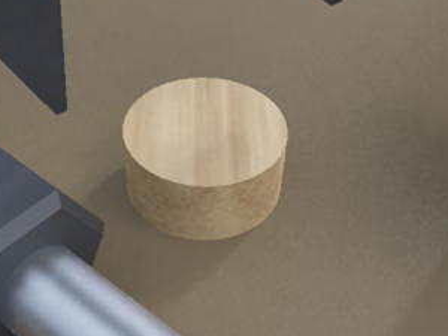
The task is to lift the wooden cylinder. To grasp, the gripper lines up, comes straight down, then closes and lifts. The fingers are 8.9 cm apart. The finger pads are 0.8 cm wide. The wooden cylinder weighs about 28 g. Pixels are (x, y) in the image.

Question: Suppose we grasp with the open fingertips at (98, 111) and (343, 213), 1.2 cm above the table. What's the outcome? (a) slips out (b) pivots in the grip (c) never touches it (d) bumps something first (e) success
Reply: e
